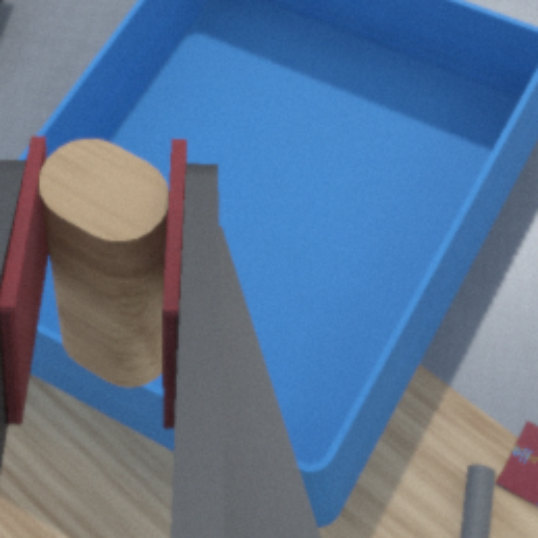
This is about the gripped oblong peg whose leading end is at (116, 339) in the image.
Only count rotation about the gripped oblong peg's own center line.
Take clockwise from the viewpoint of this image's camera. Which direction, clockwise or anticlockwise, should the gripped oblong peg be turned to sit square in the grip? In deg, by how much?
31° anticlockwise

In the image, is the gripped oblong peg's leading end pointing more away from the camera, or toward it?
away
